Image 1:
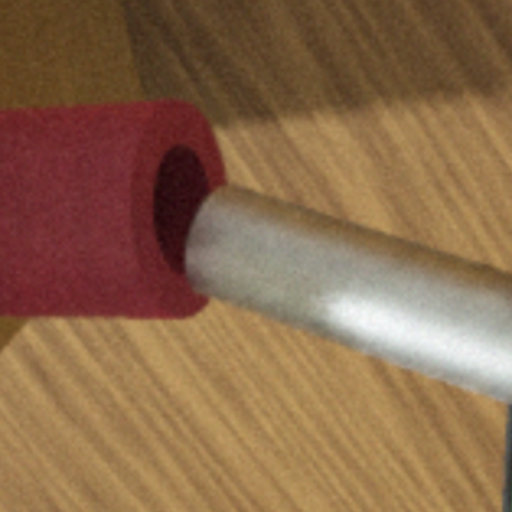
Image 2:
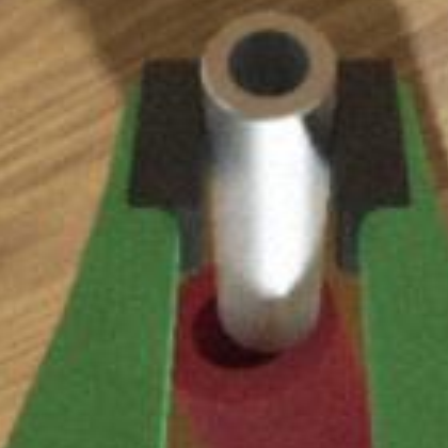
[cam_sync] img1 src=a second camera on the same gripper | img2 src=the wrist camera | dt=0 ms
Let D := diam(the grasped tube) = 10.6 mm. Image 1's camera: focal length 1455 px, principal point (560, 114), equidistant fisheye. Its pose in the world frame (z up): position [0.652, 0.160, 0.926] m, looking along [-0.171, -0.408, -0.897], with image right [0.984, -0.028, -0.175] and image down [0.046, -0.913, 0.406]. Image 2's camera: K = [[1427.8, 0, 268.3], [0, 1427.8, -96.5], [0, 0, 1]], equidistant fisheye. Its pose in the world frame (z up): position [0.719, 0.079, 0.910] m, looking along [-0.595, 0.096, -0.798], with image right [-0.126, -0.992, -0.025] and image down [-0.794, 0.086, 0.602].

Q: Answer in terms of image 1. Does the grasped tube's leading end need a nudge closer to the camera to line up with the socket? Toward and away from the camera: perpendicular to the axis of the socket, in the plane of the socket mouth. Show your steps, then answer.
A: Image 1: leading end at (218, 239), socket at (183, 209)
Image 2: leading end at (268, 305), socket at (245, 324)
Let g be the gap along the axis, d the offset away from image 1's camera, and s the offset downward in image 1
s ≈ 2.8 mm
In image 1 it looks 3.2 mm out along the axis: 0.89 g + 0.46 d - 0.01 s = 3.2
In image 2 it looks 3.1 mm across the axis (right is positive): 0.74 d + 0.68 s = 3.1
Solving: g = 2.8 mm, d = 1.6 mm
So: yes

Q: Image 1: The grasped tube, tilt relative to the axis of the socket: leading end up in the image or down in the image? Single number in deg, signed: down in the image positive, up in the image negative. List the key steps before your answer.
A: Leading end at (218, 239)
20 mm back along its center line: (410, 304)
If it were straight, that would be at (425, 234)
The difference has a component of 69.3 px down in the image
At about 11.53 px/mm, that's 69.3 / 11.53 = 6.0 mm
Its rear end leans asin(6.0 / 20) = 17° that way, so its leading end points up in the image
So: -17

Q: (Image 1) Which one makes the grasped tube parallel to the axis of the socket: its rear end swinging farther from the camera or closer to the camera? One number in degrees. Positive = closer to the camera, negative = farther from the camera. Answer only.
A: -5
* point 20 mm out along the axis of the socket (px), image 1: (388, 203)
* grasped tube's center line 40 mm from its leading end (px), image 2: (268, 102)
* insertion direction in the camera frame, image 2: [0.23, 0.78, 0.58]
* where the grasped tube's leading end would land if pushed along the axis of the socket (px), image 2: (274, 320)
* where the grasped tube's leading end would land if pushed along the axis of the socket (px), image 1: (191, 239)

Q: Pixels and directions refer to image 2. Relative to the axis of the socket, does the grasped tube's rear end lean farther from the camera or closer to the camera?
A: closer

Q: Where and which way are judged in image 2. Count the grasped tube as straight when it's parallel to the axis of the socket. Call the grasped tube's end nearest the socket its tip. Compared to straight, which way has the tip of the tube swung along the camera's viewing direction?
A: Away from the camera

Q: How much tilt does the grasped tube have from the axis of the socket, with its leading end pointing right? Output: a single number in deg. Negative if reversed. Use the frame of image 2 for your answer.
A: -8

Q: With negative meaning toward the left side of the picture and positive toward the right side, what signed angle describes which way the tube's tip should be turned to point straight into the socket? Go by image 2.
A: +8°

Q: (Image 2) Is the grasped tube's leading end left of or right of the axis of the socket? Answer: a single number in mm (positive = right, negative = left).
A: 3.1
